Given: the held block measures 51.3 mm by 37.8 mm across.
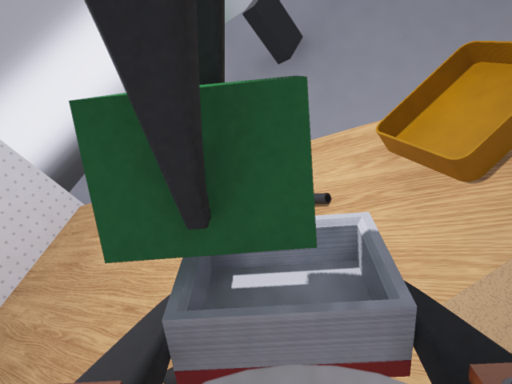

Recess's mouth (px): (283, 256)
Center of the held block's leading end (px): (219, 226)
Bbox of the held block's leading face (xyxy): [105, 199, 317, 263]
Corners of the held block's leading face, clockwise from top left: (149, 211), (304, 199), (317, 247), (105, 263)
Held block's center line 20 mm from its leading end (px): (210, 157)
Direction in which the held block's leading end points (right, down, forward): [0.10, 0.95, 0.28]
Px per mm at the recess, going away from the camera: 1.9
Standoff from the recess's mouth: 13.0 mm
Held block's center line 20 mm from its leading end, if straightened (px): (209, 160)
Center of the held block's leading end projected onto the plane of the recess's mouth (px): (224, 264)
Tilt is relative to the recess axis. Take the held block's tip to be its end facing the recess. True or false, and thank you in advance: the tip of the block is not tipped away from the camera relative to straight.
True
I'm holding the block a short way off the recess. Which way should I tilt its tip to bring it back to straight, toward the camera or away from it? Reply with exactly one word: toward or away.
away
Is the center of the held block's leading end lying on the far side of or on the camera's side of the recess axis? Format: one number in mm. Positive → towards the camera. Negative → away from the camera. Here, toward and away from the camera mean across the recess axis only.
0.6
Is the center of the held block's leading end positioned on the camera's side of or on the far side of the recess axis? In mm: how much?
0.6 mm to the camera's side
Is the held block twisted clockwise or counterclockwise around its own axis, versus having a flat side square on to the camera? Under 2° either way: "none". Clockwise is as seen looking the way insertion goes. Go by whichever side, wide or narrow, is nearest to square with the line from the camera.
Clockwise
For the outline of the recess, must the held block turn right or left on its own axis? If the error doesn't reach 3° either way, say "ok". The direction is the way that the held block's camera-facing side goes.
ok
